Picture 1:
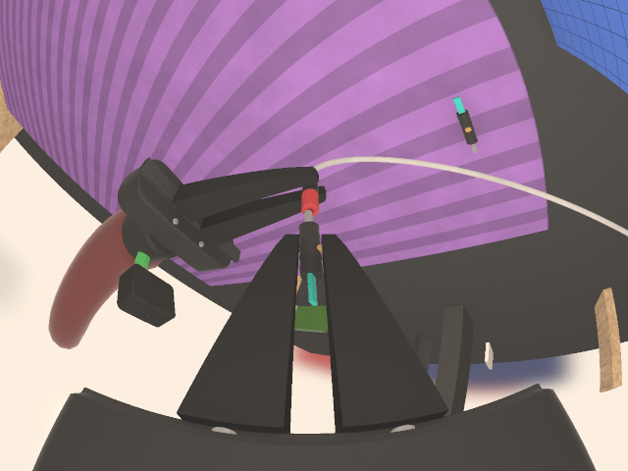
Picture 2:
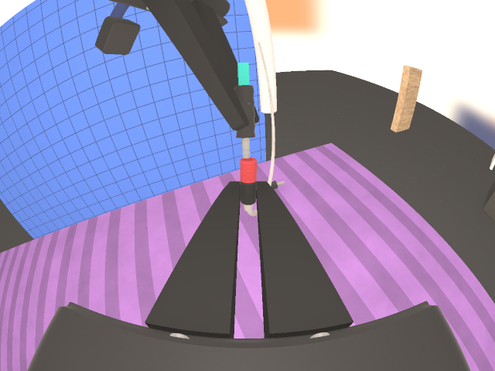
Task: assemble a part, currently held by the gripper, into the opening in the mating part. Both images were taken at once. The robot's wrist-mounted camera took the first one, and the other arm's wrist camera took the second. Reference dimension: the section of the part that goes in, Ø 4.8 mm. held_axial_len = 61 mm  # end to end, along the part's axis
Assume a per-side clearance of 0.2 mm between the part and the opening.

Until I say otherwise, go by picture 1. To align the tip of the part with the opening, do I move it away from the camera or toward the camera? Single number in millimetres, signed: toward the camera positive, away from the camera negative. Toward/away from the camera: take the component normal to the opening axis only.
-0.8

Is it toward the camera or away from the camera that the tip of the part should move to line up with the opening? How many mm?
0.8 mm away

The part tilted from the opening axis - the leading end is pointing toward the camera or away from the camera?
away

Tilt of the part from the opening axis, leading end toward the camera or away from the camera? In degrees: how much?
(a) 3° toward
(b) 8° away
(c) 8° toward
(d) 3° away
d

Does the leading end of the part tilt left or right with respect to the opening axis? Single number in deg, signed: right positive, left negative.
-2

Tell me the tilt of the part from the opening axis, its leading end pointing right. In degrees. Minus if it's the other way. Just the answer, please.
-2
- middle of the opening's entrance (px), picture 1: (310,211)
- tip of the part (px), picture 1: (308,211)
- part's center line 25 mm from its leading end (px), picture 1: (309,243)
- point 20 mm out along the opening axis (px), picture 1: (310,236)
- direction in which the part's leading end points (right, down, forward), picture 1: [-0.05, -0.77, 0.63]
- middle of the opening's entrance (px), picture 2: (248,159)
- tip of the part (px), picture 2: (246,157)
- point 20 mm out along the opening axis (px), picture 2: (248,128)
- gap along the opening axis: 1.3 mm
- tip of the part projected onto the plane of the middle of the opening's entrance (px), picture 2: (246,159)
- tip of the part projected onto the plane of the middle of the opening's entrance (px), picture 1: (308,210)

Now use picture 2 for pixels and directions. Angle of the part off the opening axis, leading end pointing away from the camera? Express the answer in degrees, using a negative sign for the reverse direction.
-3

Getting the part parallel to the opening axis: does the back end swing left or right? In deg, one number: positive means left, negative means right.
-2

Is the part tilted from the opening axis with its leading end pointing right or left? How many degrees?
2° right
